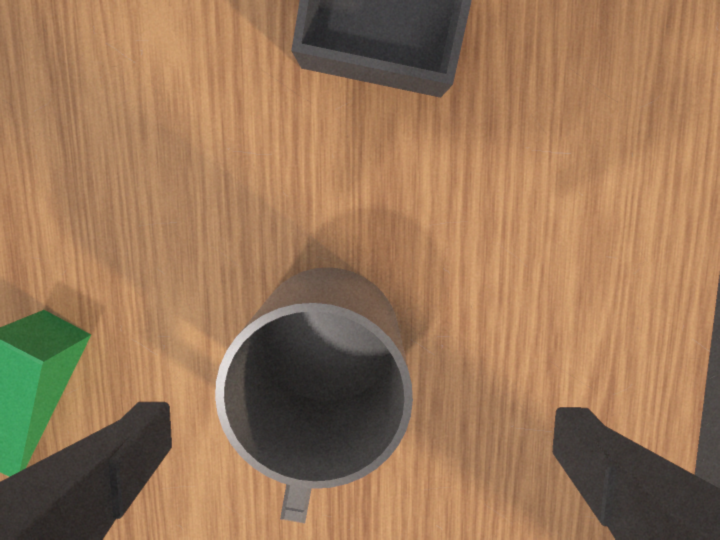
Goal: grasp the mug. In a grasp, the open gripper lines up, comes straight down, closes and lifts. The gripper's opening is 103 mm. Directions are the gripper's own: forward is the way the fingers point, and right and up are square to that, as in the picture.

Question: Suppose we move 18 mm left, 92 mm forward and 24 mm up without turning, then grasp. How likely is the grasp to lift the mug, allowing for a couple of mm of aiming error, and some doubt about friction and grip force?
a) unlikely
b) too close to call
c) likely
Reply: a

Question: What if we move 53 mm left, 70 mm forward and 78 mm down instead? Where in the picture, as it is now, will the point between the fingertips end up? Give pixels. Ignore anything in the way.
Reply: (239, 515)

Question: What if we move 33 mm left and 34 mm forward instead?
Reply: (264, 377)

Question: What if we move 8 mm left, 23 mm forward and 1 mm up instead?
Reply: (335, 389)
